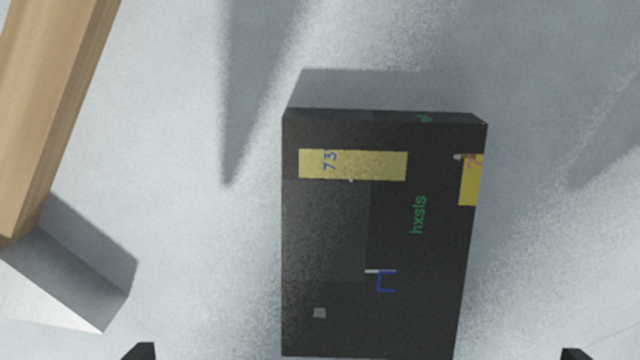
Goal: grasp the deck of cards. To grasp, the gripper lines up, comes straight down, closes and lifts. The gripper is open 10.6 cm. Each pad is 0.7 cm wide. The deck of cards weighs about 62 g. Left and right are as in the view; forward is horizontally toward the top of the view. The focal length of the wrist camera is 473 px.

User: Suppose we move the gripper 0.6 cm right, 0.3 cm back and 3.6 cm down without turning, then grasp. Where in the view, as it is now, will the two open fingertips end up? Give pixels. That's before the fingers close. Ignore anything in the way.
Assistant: (209, 286) and (526, 290)

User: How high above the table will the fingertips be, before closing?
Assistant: 0.9 cm

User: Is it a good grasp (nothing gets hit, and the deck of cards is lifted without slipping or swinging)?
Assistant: Yes
